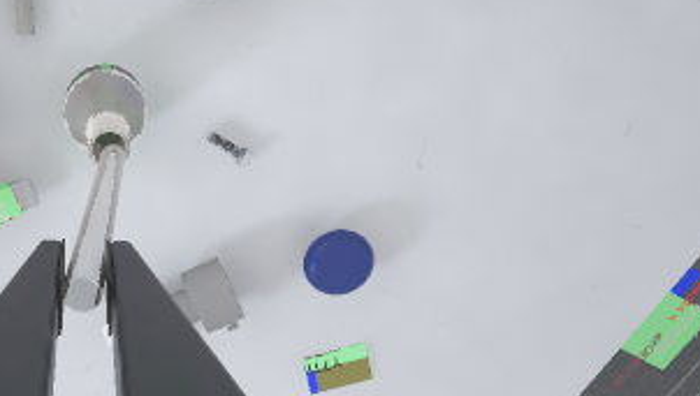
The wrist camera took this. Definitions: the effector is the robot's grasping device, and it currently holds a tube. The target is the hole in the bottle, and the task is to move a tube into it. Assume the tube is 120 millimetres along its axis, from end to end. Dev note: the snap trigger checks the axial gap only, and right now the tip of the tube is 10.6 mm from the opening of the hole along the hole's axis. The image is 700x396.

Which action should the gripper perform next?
Tilt the tube's rear end 5 deg to the right, pivoting on its tip. Then guide it straight in.
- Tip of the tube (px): (113, 156)
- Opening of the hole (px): (109, 148)
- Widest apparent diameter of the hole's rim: 34 px
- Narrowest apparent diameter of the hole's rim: 33 px
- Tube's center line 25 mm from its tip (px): (108, 175)
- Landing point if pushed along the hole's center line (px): (112, 149)
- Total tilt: 5 deg
